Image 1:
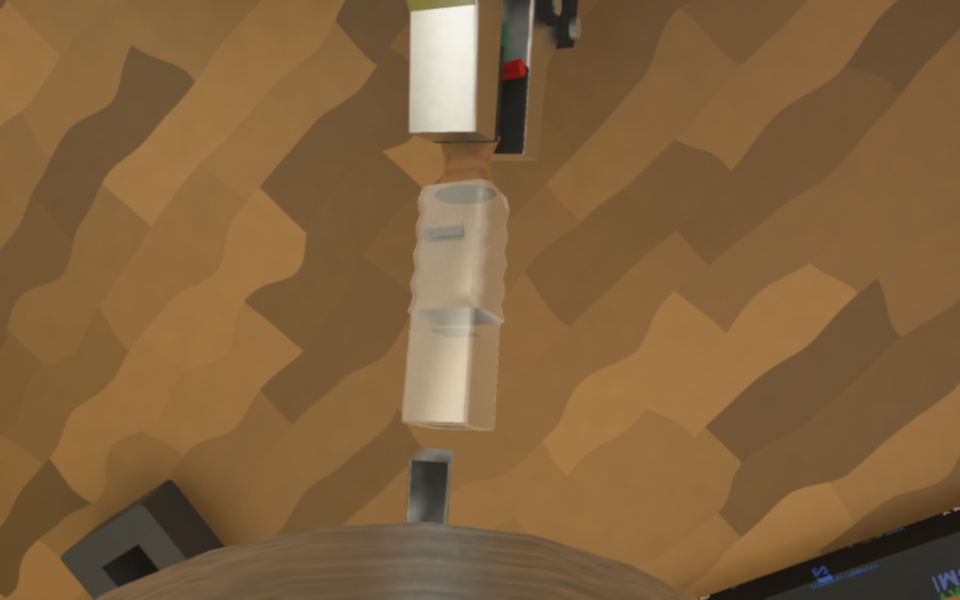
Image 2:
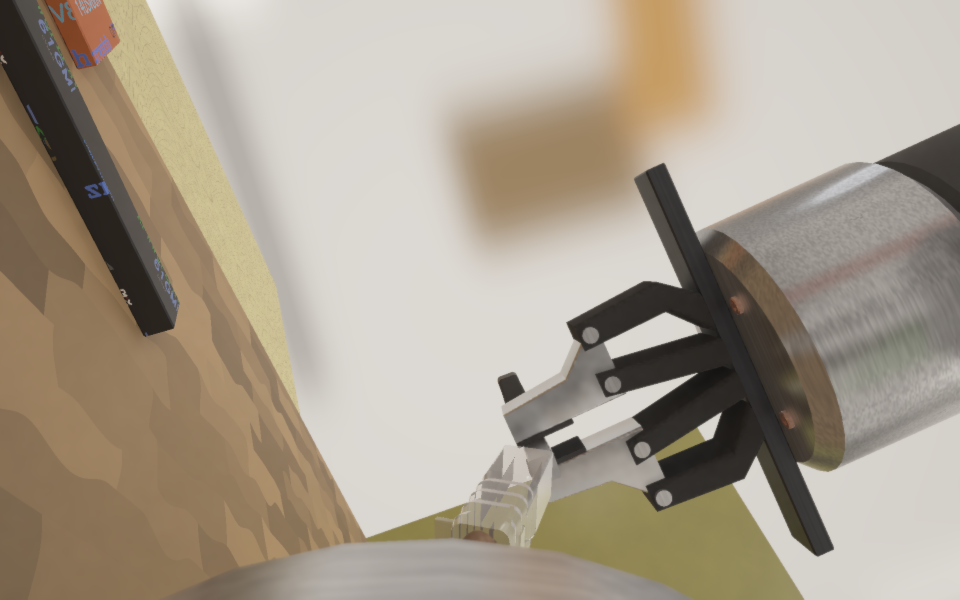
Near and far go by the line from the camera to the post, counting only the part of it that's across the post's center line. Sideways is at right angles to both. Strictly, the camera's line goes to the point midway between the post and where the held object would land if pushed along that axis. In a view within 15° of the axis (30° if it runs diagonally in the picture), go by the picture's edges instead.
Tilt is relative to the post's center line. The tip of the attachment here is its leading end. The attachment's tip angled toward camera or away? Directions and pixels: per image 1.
toward

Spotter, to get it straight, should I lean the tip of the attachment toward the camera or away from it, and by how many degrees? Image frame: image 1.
Away from the camera, 19°

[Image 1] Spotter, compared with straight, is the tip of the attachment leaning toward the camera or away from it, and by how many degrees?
Toward the camera, 19°

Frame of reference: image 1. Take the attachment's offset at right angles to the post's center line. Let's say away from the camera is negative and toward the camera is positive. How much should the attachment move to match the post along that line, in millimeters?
+4.3 mm

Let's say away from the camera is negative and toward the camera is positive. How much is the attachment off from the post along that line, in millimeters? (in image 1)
-4.3 mm

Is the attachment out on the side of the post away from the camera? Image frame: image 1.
Yes

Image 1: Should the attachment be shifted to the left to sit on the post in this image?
Yes

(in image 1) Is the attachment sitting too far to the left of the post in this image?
No

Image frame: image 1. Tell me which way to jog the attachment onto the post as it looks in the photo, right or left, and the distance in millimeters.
Left, 2.7 millimeters
